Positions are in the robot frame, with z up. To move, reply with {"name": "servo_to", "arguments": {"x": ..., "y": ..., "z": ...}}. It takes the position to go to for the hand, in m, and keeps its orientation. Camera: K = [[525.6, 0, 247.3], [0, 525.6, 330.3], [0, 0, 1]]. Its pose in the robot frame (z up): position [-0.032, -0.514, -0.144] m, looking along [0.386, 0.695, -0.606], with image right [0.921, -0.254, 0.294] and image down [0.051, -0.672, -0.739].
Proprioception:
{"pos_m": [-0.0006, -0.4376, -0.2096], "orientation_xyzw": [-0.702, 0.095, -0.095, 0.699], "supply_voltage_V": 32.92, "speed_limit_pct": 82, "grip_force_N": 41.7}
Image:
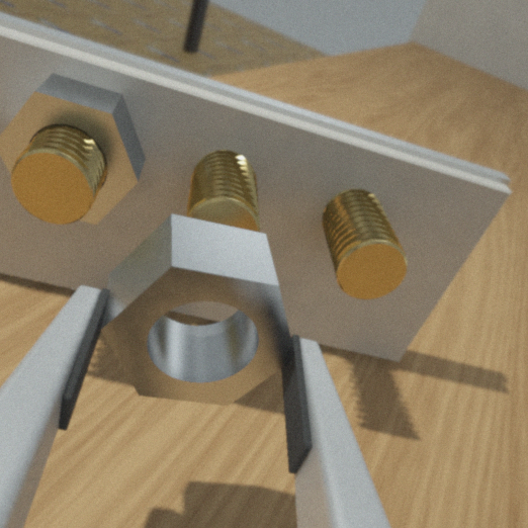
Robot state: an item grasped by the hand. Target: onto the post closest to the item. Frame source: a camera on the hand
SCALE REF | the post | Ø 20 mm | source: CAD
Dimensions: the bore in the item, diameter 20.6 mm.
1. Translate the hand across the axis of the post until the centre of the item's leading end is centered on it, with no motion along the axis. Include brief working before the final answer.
Now at [-0.0006, -0.4376, -0.2096]
Move by [0.0051, -0.0013, -0.0023]
x: -0.0006 + 0.0051 = 0.0045
y: -0.4376 - 0.0013 = -0.4389
z: -0.2096 - 0.0023 = -0.2119
Final answer: {"name": "servo_to", "arguments": {"x": 0.0045, "y": -0.4389, "z": -0.2119}}

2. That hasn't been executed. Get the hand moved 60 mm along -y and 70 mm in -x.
{"name": "servo_to", "arguments": {"x": -0.0706, "y": -0.4976, "z": -0.2096}}
